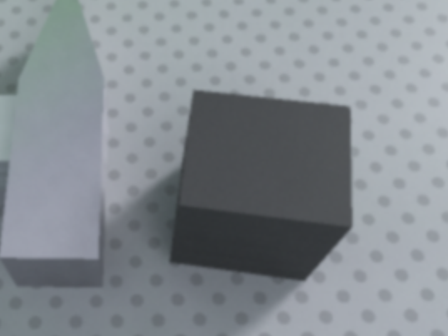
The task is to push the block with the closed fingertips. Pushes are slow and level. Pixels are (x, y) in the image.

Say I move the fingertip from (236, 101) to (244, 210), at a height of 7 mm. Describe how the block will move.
It slides along with almost no turn.
